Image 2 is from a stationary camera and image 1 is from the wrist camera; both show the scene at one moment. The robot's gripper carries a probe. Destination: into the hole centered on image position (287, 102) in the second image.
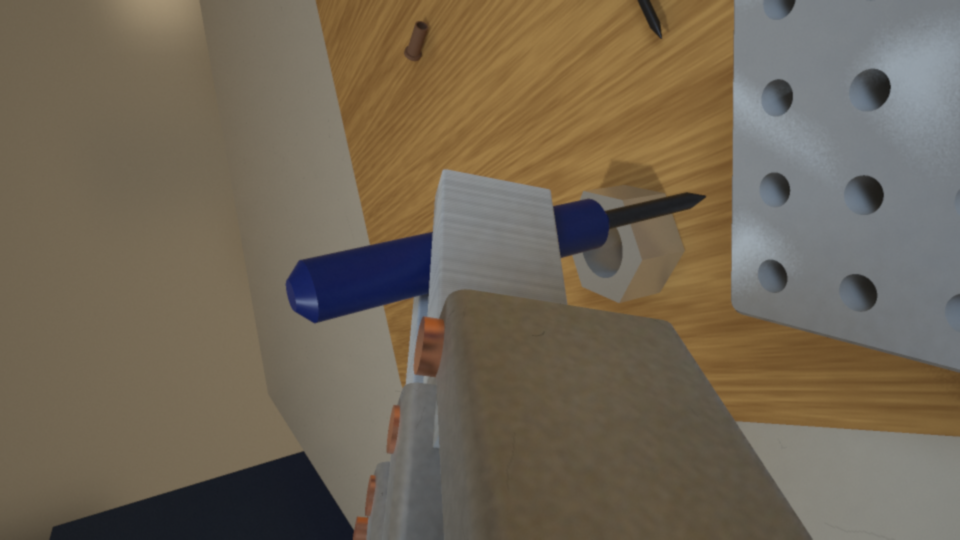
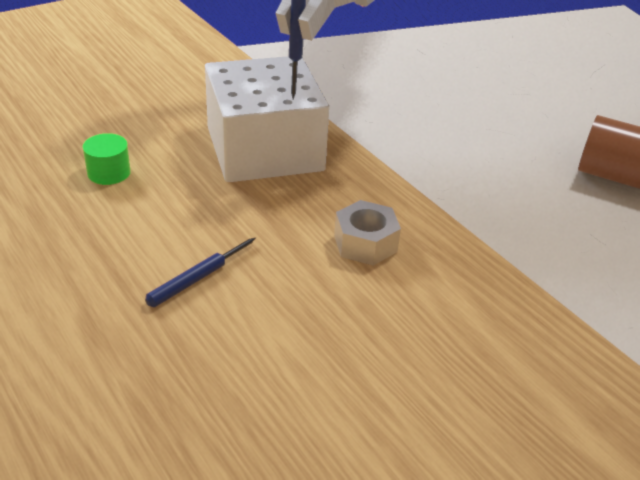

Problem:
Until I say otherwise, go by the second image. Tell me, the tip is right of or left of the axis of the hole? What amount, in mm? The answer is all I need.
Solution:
right, 3.2 mm
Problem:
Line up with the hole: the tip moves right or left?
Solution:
left
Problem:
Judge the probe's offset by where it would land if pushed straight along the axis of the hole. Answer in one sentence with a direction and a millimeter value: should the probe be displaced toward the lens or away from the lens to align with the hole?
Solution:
It should be displaced 8.5 mm away from the lens.
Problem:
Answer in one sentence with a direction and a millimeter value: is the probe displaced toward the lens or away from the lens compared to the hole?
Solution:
It is displaced 8.5 mm toward the lens.
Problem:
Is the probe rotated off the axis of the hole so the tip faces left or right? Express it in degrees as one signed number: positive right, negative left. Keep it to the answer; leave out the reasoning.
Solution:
-1.2
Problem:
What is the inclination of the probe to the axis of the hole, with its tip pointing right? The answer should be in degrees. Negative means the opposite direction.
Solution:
-1.2
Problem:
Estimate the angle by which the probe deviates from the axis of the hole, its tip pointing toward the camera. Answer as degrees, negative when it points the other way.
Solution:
3.4
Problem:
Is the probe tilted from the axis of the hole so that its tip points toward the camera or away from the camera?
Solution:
toward
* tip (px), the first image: (705, 196)
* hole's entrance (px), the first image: (774, 189)
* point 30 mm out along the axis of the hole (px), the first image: (638, 214)
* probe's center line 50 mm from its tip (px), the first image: (461, 255)
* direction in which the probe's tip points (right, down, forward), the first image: [0.85, -0.22, 0.48]
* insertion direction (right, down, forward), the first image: [0.88, -0.17, 0.45]
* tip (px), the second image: (293, 99)
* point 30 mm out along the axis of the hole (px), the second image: (288, 55)
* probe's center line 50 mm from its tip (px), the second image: (297, 15)
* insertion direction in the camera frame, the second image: [-0.05, 0.77, 0.64]
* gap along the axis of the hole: 6.5 mm
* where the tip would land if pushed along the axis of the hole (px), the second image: (292, 109)
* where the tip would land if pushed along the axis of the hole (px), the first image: (730, 192)
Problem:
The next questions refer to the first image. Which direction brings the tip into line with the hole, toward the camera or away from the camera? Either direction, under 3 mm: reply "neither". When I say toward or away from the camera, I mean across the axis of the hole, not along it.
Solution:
toward
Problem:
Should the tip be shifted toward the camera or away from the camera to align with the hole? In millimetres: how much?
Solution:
toward, 9.0 mm
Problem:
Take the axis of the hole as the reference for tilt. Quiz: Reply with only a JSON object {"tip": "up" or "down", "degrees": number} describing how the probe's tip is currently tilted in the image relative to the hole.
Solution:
{"tip": "up", "degrees": 2.6}
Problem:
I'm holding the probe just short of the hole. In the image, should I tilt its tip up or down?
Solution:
Down
